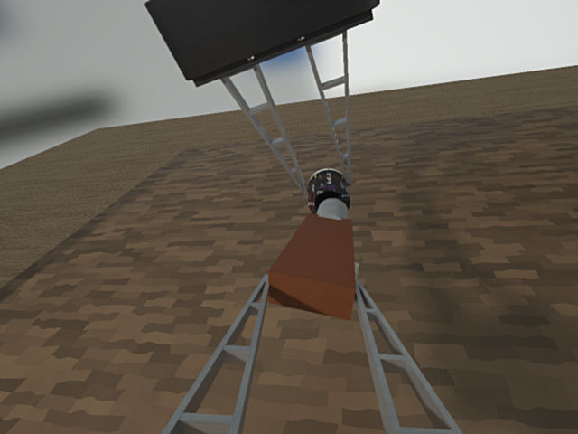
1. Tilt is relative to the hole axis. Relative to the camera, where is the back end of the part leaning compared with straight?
Toward the camera
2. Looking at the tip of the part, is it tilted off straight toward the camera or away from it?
Away
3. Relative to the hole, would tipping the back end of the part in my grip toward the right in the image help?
Yes
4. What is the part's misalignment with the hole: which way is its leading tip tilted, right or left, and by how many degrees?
Right, 11 degrees
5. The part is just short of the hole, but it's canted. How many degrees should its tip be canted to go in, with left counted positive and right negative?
+11°
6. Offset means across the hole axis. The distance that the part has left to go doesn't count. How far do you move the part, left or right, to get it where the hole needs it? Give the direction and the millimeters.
3.3 mm left
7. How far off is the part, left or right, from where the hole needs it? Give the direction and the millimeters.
3.3 mm right
